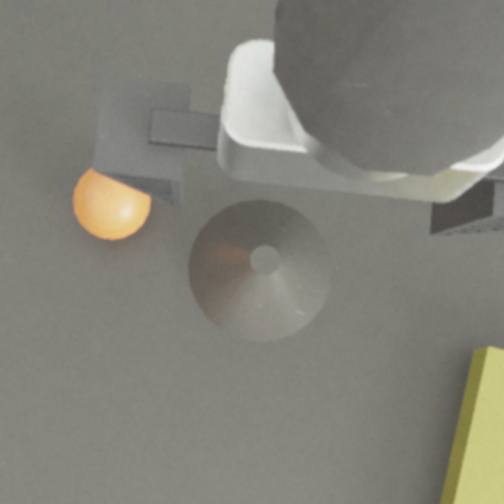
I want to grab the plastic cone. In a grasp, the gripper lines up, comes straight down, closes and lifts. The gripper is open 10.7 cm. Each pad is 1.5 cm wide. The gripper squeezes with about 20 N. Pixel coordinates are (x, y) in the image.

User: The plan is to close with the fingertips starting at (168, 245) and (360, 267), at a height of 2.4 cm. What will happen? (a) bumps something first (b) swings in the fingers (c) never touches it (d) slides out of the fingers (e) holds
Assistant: d
